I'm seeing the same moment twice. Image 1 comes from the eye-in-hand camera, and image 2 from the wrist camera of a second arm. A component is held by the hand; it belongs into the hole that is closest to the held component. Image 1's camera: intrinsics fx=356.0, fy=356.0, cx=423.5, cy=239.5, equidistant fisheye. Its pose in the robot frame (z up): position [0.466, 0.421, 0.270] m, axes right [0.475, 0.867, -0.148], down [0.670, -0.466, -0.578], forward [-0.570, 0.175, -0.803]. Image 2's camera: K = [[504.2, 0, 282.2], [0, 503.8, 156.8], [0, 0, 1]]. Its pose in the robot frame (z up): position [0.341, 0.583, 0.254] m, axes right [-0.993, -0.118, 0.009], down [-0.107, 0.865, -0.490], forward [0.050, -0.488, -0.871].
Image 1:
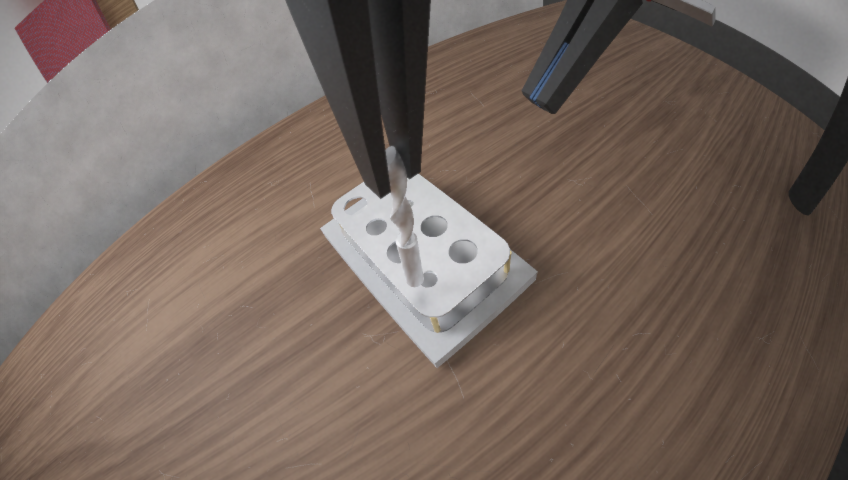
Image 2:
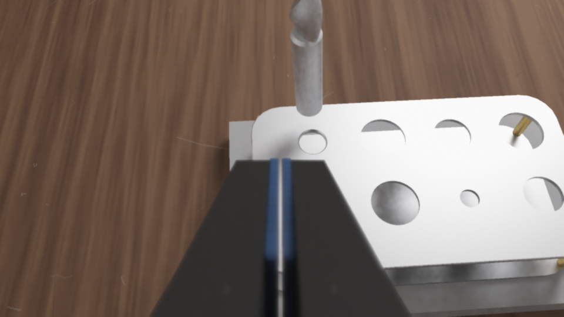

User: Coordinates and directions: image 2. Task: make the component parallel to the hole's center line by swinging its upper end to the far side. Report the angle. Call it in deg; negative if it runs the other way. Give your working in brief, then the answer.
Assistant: If it were straight, the component would be seen about 35° from end-on
It's seen about 33° from end-on
Its upper end leans 35 - 33 = 2° to the near side, so its leading end points to the far side
=> 2
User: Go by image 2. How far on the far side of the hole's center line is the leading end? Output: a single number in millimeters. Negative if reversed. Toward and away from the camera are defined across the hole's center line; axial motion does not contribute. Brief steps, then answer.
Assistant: Image 2: leading end at (309,107), hole at (312,141)
Image 1: leading end at (415,280), hole at (428,278)
Let g be the gap along the axis, d the offset away from image 2's camera, and s the offset to the right in image 2
s ≈ -3.4 mm
In image 2 it looks 16.0 mm out along the axis: 0.52 g + 0.85 d + 0.01 s = 16.0
In image 1 it looks 1.8 mm out along the axis: 0.51 g - 0.23 d + 0.83 s = 1.8
Solving: g = 13.8 mm, d = 10.4 mm
=> 10.4
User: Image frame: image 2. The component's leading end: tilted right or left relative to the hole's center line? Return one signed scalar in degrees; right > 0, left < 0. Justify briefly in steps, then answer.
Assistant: Leading end at (309,107)
50 mm back along its center line: (306,35)
If it were straight, that would be at (316,31)
The difference has a component of 9.5 px left
At about 2.61 px/mm, that's 9.5 / 2.61 = 3.6 mm
Its upper end leans asin(3.6 / 50) = 4° that way, so its leading end points right
=> 4
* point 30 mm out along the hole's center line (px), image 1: (422,256)
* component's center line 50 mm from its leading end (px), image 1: (406,240)
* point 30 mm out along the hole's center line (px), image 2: (316,105)
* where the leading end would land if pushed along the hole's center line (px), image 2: (307,123)
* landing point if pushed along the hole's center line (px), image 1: (418,289)
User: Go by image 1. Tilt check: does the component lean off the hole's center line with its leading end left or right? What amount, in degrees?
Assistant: left, 3 deg
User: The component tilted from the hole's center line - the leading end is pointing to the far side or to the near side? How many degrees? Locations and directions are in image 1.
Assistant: far side, 3 deg
